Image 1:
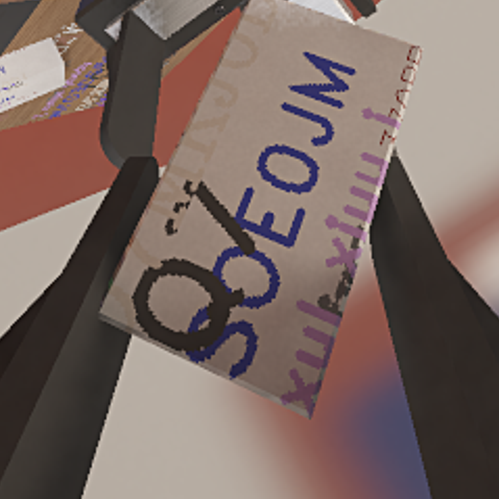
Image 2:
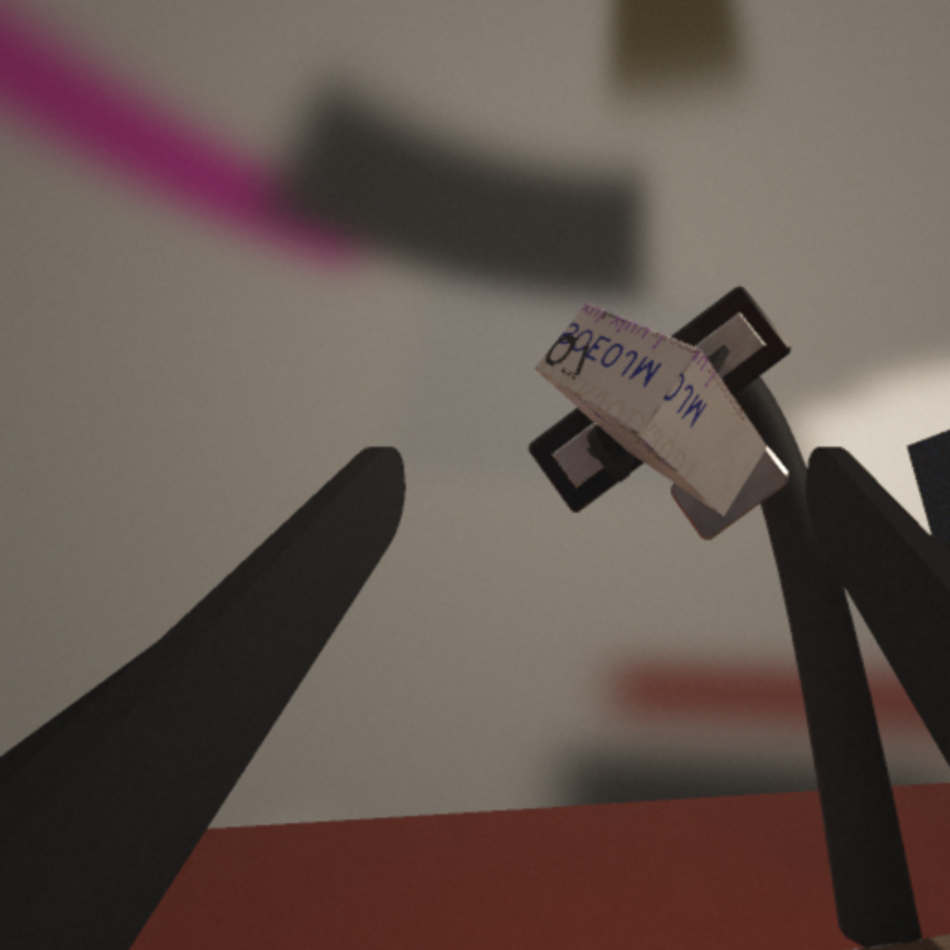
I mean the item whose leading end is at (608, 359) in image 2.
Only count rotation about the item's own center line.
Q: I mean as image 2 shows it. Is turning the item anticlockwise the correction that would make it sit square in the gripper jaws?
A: no
